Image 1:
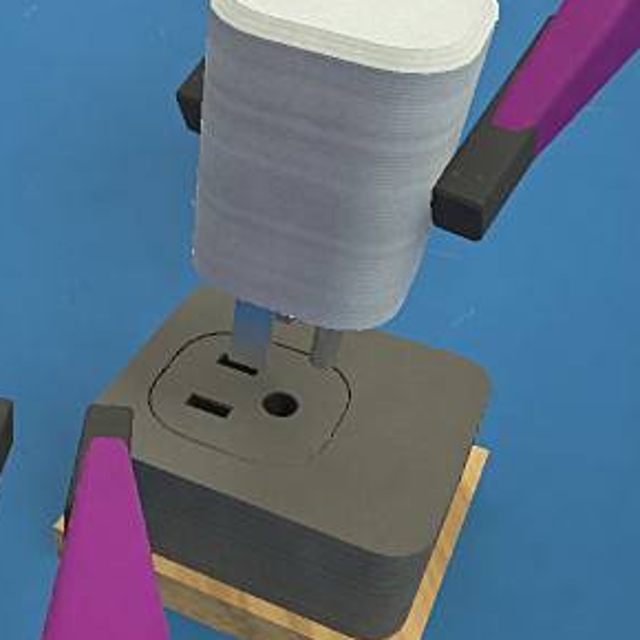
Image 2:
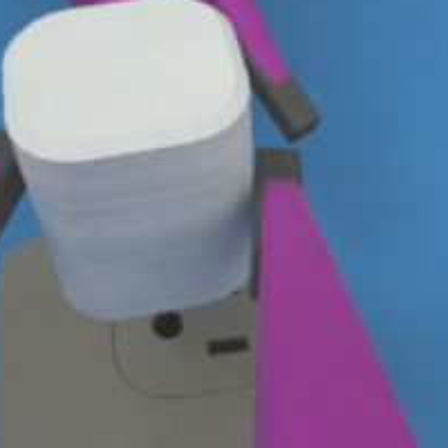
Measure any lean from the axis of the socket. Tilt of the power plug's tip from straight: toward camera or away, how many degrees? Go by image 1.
Away, 5°
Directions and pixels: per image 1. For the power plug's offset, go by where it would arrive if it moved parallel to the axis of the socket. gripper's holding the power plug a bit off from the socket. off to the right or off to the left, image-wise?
to the right
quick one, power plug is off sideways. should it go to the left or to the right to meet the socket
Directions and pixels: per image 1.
to the left
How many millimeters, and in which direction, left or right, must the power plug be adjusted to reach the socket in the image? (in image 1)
6.0 mm, left
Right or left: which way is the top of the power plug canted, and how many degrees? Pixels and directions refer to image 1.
Right, 2 degrees
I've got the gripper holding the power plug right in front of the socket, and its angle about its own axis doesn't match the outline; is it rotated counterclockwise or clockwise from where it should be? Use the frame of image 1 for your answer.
It's rotated 3° counterclockwise from where it should be.
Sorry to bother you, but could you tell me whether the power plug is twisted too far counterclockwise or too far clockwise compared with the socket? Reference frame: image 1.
Counterclockwise
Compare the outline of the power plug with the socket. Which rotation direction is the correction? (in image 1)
Clockwise
